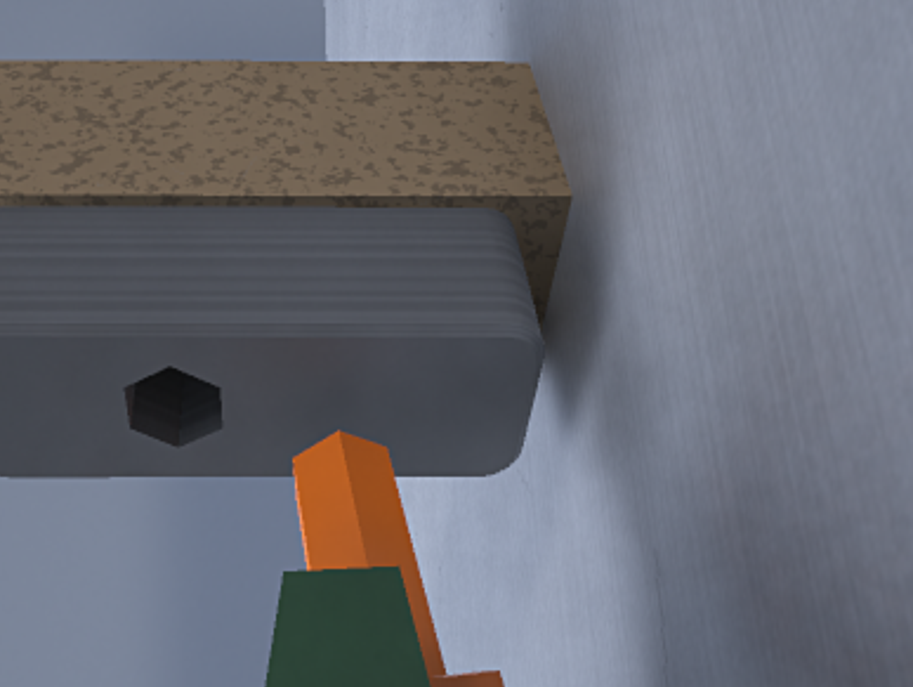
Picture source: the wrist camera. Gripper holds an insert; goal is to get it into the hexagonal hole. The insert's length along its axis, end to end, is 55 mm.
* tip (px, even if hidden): [340, 471]
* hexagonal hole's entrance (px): [174, 408]
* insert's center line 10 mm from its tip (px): [352, 529]
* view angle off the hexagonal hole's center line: 43°
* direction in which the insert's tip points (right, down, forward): [-0.10, -0.68, 0.72]
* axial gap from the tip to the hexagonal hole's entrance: 6.8 mm
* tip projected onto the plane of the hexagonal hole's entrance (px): [338, 430]
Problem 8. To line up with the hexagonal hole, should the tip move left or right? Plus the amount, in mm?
left, 19.5 mm
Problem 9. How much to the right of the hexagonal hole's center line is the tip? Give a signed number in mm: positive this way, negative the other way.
19.5
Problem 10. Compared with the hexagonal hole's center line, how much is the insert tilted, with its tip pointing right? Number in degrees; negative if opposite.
-5
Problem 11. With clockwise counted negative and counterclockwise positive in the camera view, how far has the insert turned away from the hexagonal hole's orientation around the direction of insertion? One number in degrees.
+4°
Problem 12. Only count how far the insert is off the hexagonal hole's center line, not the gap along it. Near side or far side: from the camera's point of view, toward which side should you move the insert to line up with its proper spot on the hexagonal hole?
Near side
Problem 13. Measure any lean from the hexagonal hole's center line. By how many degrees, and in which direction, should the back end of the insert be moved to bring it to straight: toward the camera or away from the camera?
7°, away from the camera
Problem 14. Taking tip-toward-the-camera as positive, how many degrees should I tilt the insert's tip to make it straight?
7 degrees
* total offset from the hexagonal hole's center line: 19.7 mm
